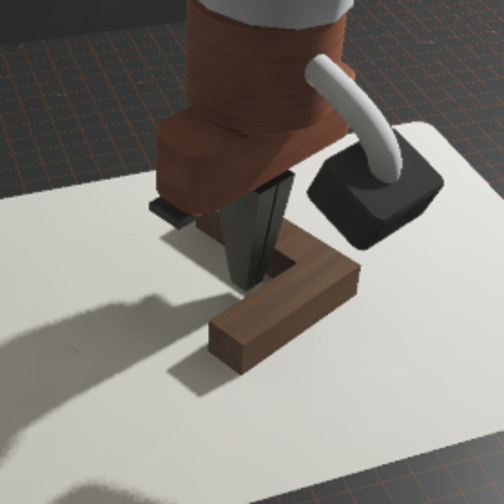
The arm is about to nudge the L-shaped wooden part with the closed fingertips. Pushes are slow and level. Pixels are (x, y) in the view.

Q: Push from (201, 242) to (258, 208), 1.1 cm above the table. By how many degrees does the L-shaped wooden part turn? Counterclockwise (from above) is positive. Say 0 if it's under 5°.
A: -29
